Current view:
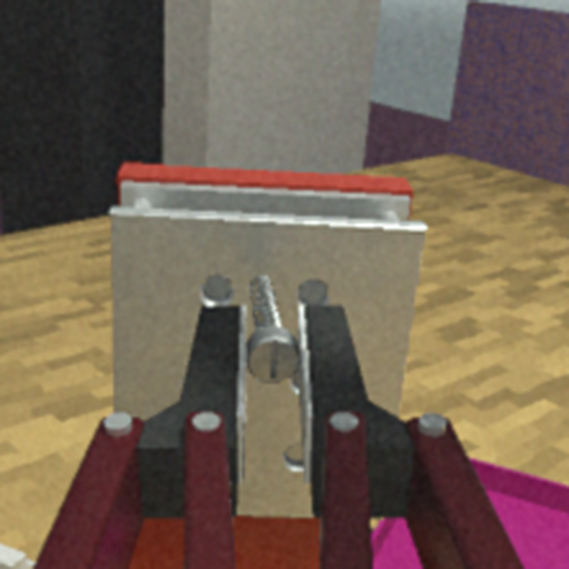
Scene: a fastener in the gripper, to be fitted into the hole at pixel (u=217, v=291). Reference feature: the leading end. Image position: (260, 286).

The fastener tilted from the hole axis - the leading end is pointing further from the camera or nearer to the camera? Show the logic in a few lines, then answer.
If it were straight, the fastener would be seen about 22° from end-on
It's seen about 25° from end-on
Its rear end leans 25 - 22 = 3° further from the camera, so its leading end points nearer to the camera
Final answer: nearer

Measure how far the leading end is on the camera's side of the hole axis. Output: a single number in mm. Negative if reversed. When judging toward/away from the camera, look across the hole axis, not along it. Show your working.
Leading end at (260, 286), hole at (217, 291)
Gap along the axis ≈ 6.8 mm
Pushed straight in, it lands at (260, 276)
Its miss has a component of 15.3 px nearer to the camera
Scale that way ≈ 3.67 px/mm
Offset = 15.3 / 3.67 = 4.2 mm
Final answer: +4.2

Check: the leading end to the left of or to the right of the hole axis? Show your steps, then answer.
Leading end at (260, 286), hole at (217, 291)
Gap along the axis ≈ 6.8 mm
Pushed straight in, it lands at (260, 276)
Its miss has a component of 43.2 px to the right
Scale that way ≈ 3.95 px/mm
Offset = 43.2 / 3.95 = 10.9 mm
Final answer: right

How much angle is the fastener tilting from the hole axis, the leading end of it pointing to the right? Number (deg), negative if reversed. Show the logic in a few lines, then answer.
Leading end at (260, 286)
30 mm back along its center line: (270, 344)
If it were straight, that would be at (263, 339)
The difference has a component of 7.1 px to the right
At about 4.64 px/mm, that's 7.1 / 4.64 = 1.5 mm
Its rear end leans asin(1.5 / 30) = 3° that way, so its leading end points to the left
Final answer: -3
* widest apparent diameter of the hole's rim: 29 px
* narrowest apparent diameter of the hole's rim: 26 px
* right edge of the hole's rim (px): (231, 291)
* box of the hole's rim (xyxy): [202, 277, 231, 304]
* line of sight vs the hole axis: 23°
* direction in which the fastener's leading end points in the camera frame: [-0.07, -0.48, 0.88]
